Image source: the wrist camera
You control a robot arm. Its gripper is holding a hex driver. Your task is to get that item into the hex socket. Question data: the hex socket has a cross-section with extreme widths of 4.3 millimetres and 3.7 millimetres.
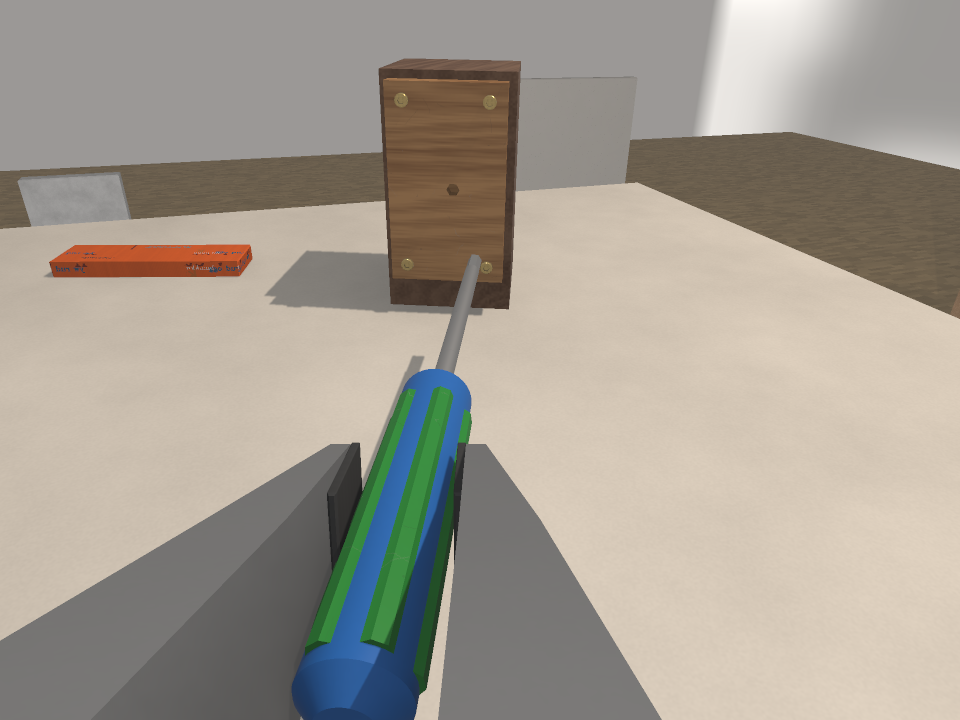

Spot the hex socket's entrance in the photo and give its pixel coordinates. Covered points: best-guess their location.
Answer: (452, 189)
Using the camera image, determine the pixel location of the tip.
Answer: (475, 260)
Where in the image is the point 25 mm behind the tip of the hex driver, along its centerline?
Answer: (466, 290)
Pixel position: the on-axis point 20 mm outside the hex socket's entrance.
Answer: (445, 206)
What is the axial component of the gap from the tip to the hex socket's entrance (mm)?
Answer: 32.1
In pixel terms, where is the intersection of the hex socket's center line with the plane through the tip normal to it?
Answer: (440, 217)
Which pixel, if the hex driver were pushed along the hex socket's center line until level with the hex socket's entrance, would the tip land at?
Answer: (482, 227)
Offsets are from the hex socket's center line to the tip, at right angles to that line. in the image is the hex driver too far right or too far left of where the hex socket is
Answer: too far right
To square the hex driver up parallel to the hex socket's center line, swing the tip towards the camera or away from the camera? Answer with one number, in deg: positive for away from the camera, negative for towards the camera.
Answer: -1
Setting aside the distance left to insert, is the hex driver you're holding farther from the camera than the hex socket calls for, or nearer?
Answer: Farther
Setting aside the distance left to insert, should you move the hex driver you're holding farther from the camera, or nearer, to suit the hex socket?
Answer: Nearer
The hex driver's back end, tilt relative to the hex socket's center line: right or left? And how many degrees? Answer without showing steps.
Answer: 1° left
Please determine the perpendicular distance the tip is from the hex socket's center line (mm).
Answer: 15.8
